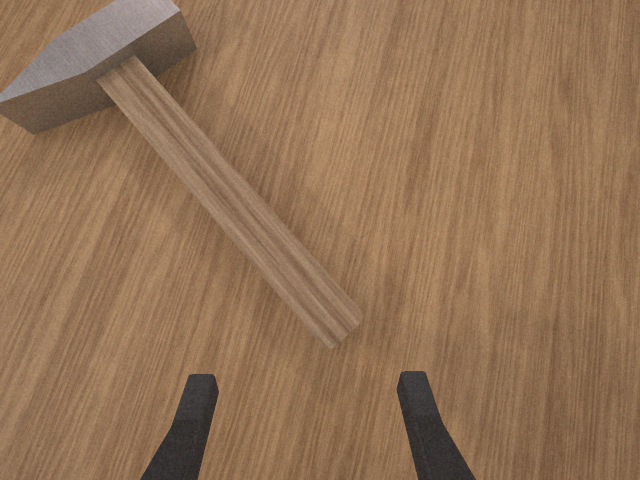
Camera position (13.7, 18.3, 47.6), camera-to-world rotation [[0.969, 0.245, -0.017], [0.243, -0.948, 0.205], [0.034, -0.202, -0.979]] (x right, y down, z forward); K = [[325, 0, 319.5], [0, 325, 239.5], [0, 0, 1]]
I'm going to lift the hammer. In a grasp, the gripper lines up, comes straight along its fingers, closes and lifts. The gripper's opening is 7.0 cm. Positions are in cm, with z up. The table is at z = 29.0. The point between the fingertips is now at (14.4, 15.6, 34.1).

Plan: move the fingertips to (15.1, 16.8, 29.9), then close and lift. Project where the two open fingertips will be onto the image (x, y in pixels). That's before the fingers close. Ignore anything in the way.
(258, 342) and (393, 341)

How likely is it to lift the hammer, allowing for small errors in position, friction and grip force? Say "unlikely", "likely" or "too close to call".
unlikely
